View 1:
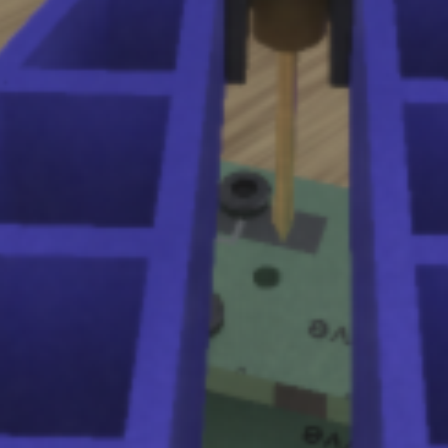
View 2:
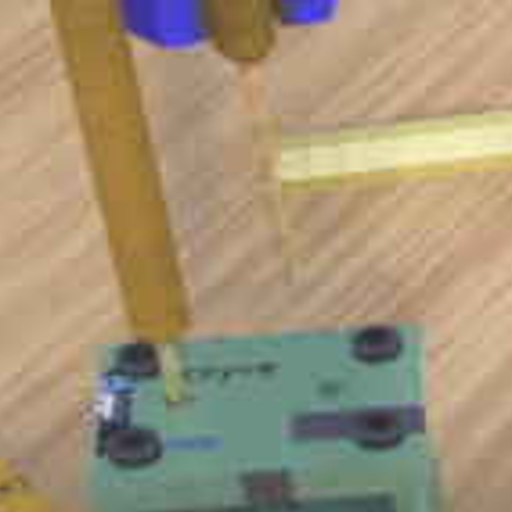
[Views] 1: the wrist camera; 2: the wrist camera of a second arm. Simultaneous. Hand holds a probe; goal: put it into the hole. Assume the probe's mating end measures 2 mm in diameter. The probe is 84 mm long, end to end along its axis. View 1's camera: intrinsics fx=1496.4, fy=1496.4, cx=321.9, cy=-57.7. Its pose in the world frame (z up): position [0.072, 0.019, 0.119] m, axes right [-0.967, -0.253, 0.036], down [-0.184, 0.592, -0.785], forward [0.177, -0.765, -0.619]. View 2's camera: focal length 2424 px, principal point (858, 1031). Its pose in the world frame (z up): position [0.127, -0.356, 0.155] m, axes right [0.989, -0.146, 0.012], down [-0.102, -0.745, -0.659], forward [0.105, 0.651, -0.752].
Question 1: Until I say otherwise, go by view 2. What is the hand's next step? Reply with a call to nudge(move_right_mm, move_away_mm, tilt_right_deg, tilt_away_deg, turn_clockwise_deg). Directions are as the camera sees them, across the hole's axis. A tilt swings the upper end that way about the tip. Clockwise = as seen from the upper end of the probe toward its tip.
nudge(2.4, -4.3, 0, 0, 0)
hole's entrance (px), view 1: (266, 277)
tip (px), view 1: (282, 240)
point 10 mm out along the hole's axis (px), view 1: (268, 219)
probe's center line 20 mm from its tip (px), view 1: (286, 109)
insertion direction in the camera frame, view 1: [-0.04, 0.78, 0.62]
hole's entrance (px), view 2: (329, 389)
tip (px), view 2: (290, 287)
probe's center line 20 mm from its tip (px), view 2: (262, 135)
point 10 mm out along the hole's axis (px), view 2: (316, 319)
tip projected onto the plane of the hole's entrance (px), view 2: (306, 372)
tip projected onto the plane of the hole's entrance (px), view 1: (280, 310)
